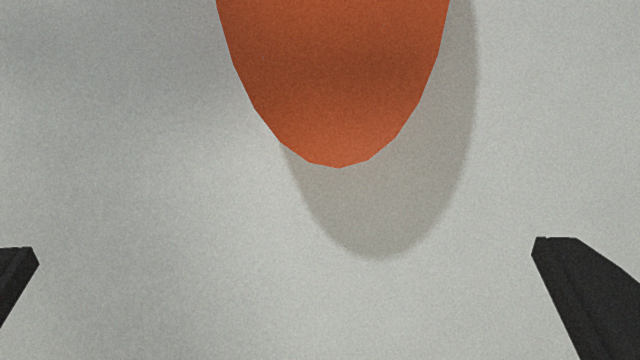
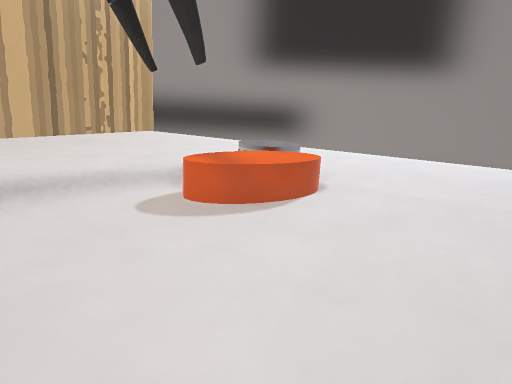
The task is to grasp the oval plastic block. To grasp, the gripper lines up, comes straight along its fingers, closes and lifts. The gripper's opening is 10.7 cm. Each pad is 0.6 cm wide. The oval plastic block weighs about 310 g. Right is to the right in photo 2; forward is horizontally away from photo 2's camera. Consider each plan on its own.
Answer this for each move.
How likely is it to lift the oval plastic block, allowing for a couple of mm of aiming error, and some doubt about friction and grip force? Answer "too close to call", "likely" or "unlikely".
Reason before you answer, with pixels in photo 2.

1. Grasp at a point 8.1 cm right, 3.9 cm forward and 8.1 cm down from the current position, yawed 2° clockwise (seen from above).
Open fingertips: [238, 152] and [293, 168]
Their height above the table: 3.2 cm
Way in: clear.
The fingers overlap it by 0.5 cm from their tips.
Width at the pads: 8.1 cm
Once gripped, the pads press on it about 5° from head-on.
Weight: about 310 g
Center of mass: [256, 174]
The pads can hold that.
Answer: likely

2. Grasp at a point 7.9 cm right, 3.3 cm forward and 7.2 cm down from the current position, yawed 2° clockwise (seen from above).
Open fingertips: [236, 145] and [292, 160]
Their height above the table: 4.0 cm
Way in: clear.
Between the pads: nothing. They close 0.4 cm short of it.
Answer: unlikely
